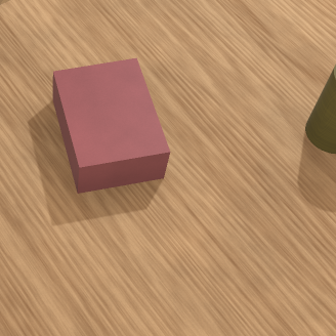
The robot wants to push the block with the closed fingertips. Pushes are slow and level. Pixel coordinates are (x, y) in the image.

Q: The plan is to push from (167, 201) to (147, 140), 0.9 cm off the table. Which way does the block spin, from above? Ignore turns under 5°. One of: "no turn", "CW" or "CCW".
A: CCW
